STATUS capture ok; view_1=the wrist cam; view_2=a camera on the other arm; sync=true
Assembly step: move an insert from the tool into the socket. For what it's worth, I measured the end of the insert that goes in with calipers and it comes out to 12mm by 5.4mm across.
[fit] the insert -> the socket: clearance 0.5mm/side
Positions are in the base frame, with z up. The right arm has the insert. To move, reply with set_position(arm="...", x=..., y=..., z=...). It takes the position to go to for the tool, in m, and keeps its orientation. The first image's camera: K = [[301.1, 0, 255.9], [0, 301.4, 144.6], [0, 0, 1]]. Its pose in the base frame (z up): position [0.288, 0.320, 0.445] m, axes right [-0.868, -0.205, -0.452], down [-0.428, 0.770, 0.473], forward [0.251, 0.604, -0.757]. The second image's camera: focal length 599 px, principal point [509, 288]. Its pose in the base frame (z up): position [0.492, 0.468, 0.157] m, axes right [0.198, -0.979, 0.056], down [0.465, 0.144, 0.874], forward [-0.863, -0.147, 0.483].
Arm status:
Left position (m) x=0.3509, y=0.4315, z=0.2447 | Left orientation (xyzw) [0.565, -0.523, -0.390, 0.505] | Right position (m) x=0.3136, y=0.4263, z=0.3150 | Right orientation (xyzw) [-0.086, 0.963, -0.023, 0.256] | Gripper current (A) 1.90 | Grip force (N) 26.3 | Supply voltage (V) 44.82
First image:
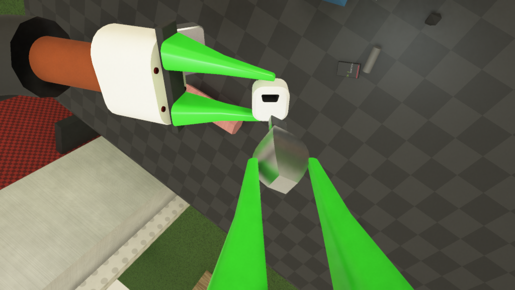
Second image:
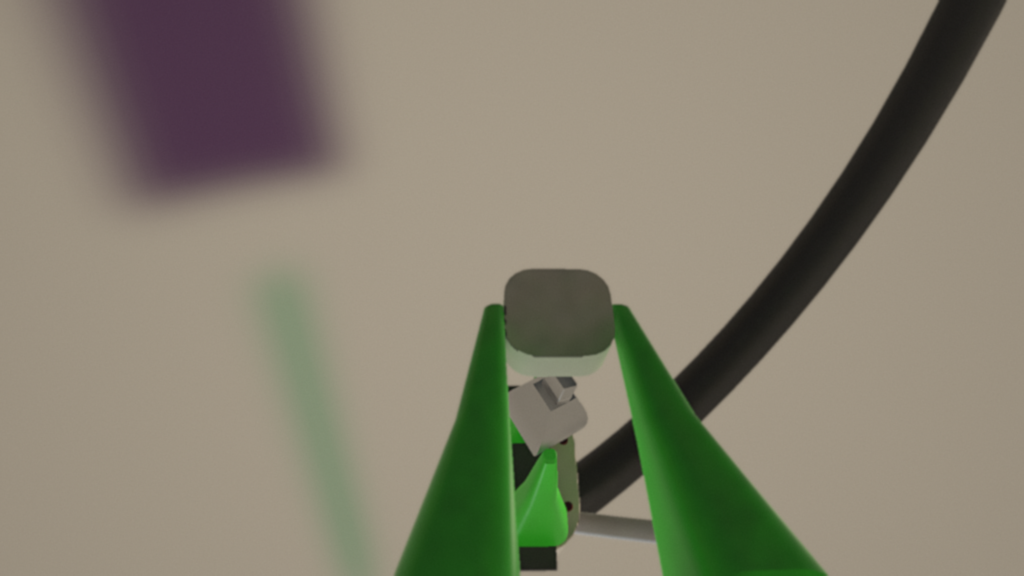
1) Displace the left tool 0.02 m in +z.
set_position(arm="left", x=0.3509, y=0.4315, z=0.2647)
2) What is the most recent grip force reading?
26.3 N
